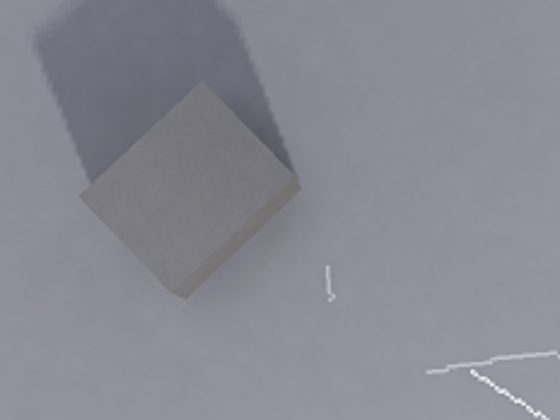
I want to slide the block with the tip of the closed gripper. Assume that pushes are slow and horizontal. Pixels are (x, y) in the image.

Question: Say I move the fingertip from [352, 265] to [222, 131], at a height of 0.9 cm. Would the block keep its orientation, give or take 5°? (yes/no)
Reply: no
